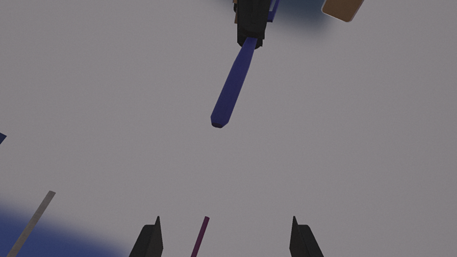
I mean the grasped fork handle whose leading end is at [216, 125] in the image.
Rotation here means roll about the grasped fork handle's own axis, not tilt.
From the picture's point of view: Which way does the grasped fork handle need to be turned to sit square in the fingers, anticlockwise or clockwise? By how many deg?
clockwise, 17 degrees
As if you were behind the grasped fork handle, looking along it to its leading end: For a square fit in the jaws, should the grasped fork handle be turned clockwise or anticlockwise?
anticlockwise
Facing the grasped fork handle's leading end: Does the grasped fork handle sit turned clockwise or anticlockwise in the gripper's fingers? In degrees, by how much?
anticlockwise, 17 degrees
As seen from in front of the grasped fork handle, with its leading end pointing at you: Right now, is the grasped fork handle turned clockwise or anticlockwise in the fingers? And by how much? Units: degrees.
anticlockwise, 17 degrees
